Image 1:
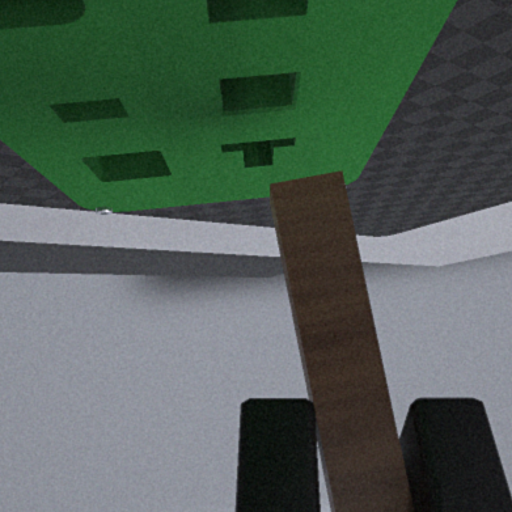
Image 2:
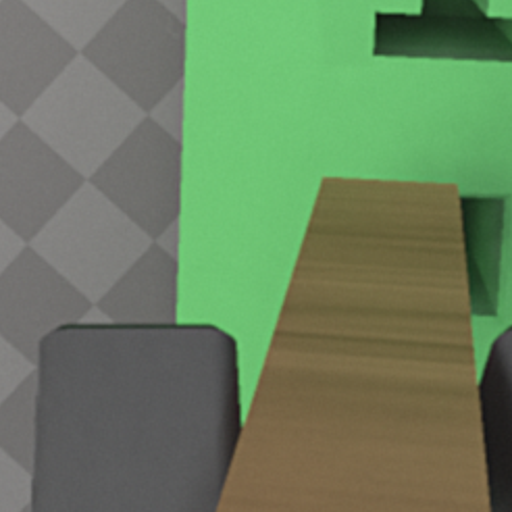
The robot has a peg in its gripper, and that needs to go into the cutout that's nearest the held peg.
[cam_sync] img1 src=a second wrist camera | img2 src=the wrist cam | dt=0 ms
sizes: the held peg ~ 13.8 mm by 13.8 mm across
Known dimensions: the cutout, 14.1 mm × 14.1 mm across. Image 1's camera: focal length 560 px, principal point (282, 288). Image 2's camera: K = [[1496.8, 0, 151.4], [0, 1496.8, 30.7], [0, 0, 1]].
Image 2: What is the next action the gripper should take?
Swing the peg's rear end 4 degrees to the right and 2 degrees further from the camera, pivoting on its tip. Shift the peg 5.2 mm to the right and 7.7 mm further from the camera. Then guide it straight in.
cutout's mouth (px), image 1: (258, 95)
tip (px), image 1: (303, 187)
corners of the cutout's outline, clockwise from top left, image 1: (218, 81), (297, 74), (292, 108), (223, 114)
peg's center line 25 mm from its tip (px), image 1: (329, 310)
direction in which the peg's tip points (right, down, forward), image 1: [-0.19, -0.98, 0.09]
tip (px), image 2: (387, 245)
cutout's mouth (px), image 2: (439, 256)
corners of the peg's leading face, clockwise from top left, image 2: (322, 176), (457, 183), (452, 314), (318, 305)
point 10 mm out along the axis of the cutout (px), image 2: (447, 283)
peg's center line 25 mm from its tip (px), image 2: (380, 318)
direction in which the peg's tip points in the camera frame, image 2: [0.18, -0.12, 0.98]
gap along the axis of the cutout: 17.1 mm
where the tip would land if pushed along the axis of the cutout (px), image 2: (379, 203)
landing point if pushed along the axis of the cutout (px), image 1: (293, 105)
